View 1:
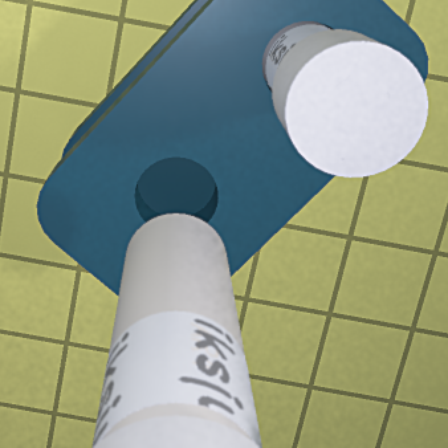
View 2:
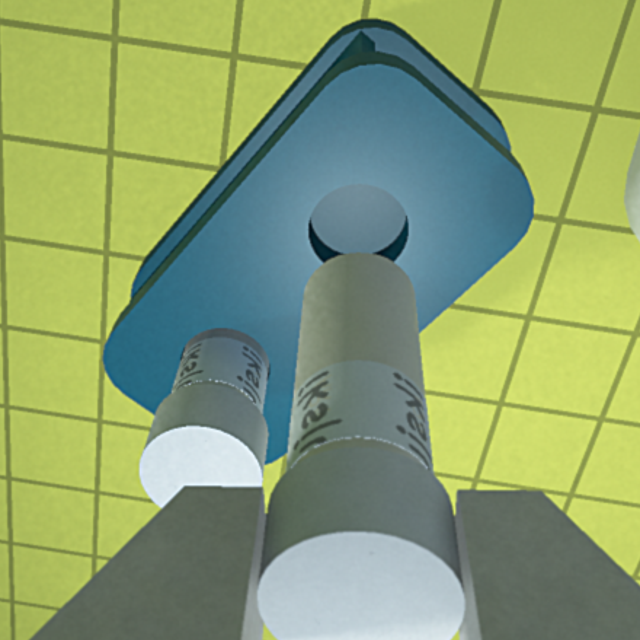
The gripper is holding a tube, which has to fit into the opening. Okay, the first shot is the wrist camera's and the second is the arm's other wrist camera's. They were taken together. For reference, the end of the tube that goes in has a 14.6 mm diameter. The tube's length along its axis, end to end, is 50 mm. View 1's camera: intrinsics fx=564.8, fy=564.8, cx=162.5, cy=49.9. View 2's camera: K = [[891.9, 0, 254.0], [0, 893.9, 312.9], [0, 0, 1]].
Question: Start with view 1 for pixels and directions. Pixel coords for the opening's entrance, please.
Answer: [176, 196]

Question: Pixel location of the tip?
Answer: [176, 258]

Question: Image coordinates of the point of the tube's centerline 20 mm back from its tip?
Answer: [176, 348]

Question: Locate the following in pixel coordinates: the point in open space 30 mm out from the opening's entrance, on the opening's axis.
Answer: [176, 297]

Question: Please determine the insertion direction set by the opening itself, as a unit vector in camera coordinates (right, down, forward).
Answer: [0.03, -0.18, 0.98]

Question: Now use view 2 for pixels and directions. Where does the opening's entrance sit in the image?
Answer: [358, 231]

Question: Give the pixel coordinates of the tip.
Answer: [358, 297]

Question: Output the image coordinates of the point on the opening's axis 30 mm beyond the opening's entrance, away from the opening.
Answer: [359, 334]

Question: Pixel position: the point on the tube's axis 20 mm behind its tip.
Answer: [359, 390]

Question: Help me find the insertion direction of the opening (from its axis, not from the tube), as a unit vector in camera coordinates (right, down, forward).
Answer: [0.10, -0.50, 0.86]

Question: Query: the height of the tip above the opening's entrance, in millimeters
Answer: 20.6

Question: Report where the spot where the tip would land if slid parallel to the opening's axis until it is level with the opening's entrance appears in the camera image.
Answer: [358, 231]

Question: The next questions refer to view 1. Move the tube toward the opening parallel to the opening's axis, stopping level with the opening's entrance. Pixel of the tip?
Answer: [176, 196]

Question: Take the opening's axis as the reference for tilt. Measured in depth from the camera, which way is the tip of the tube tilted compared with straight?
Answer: Away from the camera

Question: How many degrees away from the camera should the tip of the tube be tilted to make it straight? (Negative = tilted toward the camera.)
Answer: -2°

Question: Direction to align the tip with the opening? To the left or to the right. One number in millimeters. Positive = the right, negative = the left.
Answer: 0.0

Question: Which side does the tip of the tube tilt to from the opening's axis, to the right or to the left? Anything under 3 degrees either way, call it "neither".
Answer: neither
